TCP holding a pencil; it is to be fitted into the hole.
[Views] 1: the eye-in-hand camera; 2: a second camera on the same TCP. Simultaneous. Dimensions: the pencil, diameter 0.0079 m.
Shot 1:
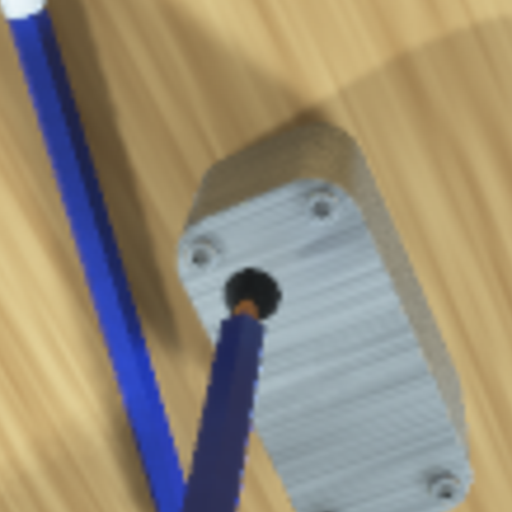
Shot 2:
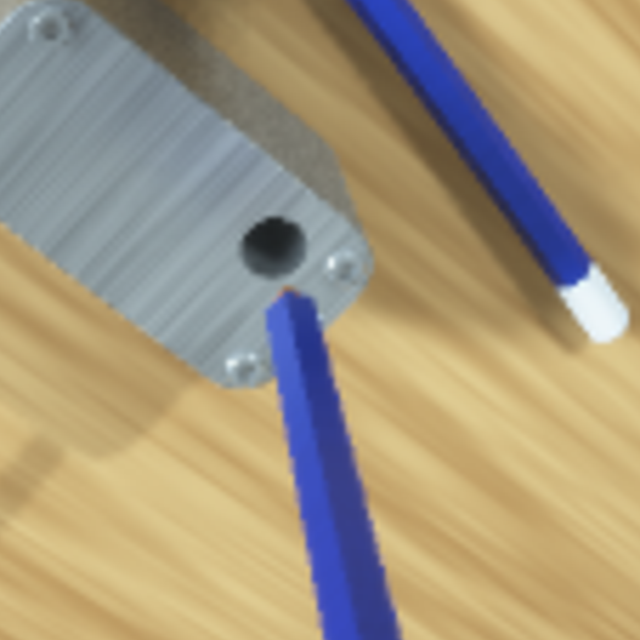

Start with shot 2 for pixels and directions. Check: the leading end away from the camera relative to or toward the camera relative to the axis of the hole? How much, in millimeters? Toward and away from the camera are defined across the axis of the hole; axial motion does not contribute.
Away, 2.7 mm

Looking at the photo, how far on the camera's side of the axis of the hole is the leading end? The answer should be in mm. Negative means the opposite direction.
-2.7

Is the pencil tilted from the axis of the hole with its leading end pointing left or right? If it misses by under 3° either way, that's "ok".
ok

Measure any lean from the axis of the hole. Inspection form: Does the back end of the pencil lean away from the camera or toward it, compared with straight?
The back end leans 6.6° toward the camera.
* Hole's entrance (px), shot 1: (251, 295)
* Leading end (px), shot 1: (248, 297)
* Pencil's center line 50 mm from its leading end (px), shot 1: (215, 482)
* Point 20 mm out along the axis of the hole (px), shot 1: (241, 344)
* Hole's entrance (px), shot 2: (274, 248)
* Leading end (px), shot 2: (286, 286)
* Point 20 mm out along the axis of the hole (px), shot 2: (290, 312)
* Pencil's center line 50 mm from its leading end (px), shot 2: (320, 442)
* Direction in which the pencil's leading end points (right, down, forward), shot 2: [-0.14, -0.34, 0.93]
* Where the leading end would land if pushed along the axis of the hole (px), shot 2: (280, 263)
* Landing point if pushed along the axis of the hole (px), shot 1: (252, 280)
